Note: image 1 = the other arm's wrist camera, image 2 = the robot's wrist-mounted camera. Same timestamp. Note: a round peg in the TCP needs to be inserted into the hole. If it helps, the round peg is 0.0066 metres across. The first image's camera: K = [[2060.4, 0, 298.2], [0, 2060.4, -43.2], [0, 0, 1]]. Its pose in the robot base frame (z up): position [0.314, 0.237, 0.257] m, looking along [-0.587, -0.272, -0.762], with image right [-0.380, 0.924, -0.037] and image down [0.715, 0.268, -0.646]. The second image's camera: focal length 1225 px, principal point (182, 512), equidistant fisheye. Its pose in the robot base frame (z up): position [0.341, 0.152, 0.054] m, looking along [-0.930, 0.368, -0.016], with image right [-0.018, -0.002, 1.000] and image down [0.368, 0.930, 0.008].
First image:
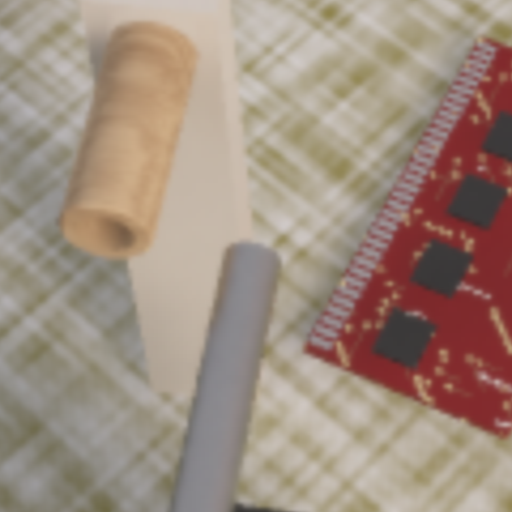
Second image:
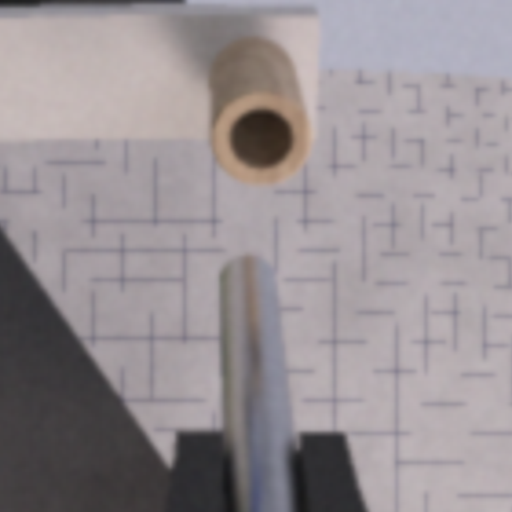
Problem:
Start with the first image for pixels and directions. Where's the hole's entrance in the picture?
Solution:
(105, 233)

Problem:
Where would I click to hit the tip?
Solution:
(252, 257)

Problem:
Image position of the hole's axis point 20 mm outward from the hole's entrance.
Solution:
(64, 390)

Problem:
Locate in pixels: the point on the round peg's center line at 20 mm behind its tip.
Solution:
(220, 417)

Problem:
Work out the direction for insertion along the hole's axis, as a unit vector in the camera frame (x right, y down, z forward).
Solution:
[0.16, -0.76, 0.63]

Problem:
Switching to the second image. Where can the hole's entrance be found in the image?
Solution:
(261, 138)

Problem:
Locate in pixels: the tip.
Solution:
(247, 281)

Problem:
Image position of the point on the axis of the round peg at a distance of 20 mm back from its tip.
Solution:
(253, 363)

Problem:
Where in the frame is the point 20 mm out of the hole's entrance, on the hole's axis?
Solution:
(270, 202)

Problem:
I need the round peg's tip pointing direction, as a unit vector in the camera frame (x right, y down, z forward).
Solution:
[0.02, -0.57, 0.82]

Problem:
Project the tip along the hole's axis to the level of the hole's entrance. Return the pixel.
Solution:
(247, 281)

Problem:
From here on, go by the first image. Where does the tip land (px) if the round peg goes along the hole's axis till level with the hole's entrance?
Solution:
(253, 256)

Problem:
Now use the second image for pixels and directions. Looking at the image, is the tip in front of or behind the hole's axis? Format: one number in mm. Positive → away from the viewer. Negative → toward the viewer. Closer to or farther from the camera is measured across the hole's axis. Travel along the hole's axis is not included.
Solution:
+17

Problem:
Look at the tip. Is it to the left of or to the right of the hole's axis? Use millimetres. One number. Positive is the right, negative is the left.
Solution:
-3

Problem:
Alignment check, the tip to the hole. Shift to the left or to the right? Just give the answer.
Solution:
Right

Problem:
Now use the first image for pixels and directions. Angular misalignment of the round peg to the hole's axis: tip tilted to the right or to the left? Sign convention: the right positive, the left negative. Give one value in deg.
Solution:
0
